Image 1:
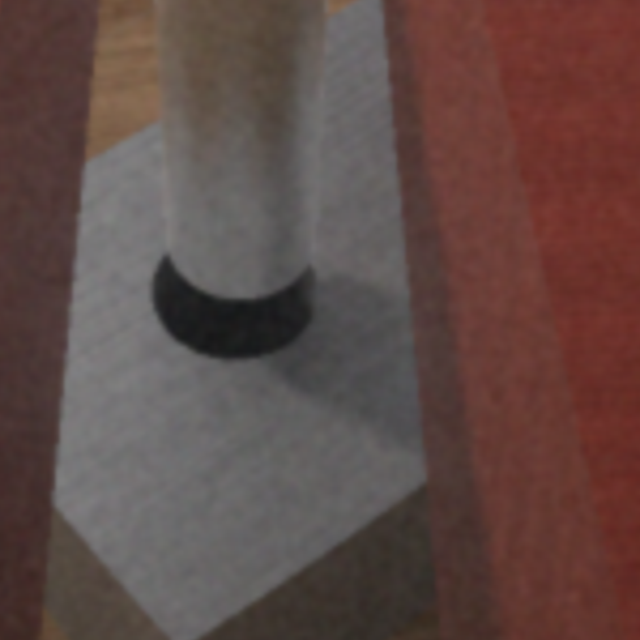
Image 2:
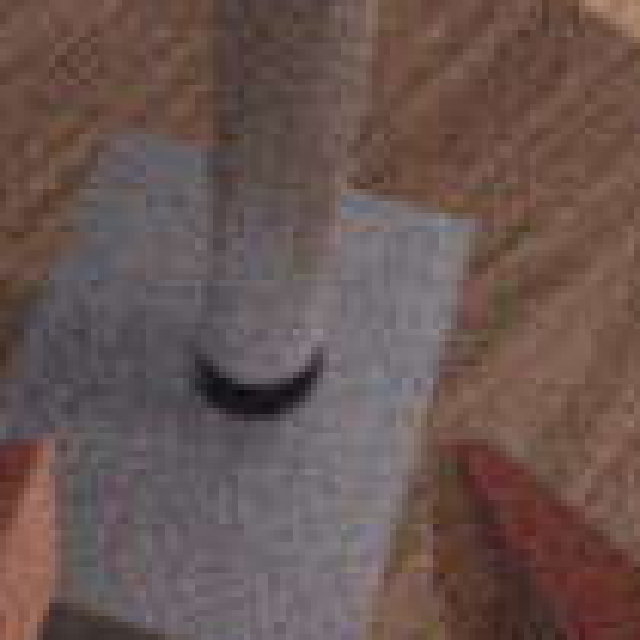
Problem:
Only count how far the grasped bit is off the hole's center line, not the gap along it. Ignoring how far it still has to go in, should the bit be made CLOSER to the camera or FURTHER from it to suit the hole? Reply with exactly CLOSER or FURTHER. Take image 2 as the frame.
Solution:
FURTHER
